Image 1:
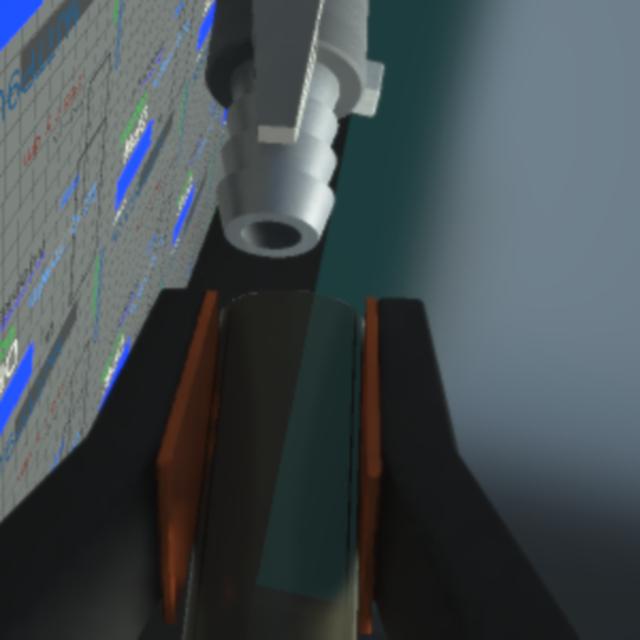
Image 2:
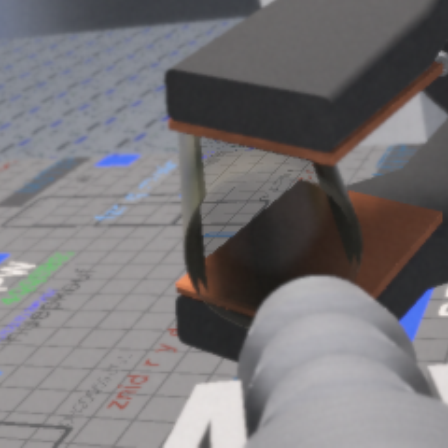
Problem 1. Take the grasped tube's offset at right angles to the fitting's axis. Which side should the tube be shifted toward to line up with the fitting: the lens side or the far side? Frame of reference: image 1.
the lens side

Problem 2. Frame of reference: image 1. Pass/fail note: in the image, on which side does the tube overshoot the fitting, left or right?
Right

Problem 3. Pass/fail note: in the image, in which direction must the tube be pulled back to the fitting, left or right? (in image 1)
Left
